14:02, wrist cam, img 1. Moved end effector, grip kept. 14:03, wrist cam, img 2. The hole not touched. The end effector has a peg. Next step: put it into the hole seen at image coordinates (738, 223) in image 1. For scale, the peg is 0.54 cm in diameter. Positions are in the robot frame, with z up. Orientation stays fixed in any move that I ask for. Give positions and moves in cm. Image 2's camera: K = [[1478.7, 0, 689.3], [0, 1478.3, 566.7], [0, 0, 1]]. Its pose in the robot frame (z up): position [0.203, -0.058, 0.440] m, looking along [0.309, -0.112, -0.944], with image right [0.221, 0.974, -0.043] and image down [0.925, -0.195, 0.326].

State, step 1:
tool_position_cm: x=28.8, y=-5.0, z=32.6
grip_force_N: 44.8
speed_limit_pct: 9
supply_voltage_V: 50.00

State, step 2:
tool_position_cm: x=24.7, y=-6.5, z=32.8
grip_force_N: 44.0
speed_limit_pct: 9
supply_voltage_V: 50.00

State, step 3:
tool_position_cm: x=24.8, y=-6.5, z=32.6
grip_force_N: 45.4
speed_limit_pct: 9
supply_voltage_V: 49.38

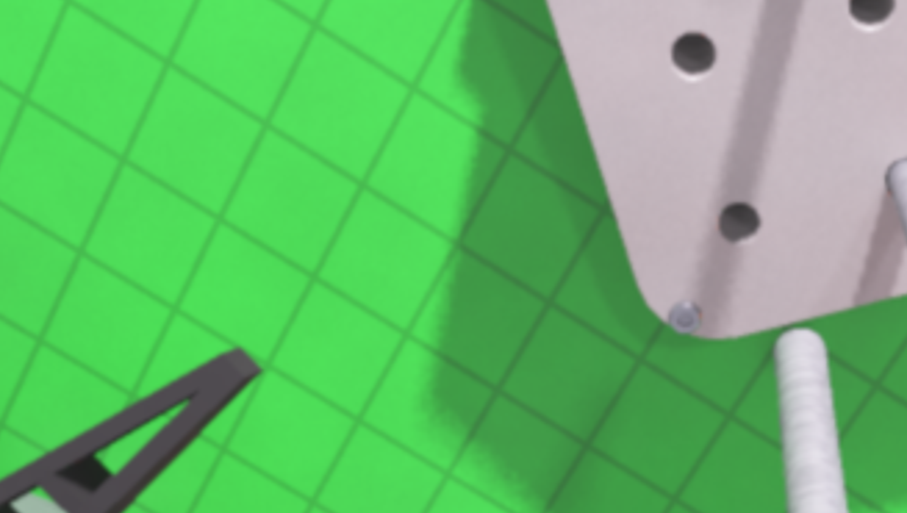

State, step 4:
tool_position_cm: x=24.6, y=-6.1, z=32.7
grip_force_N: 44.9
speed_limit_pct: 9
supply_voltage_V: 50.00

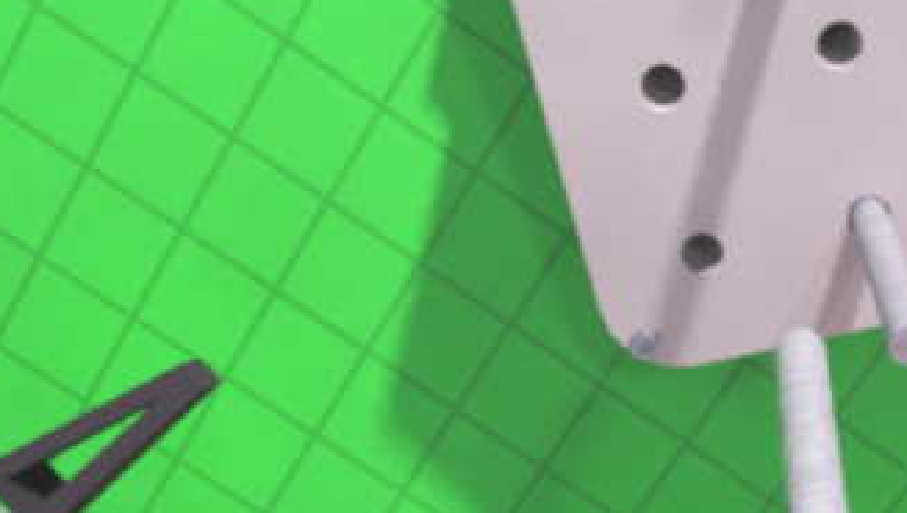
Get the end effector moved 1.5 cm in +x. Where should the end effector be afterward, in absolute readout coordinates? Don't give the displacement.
x=26.1, y=-6.1, z=32.7
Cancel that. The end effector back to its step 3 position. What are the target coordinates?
x=24.8, y=-6.5, z=32.6
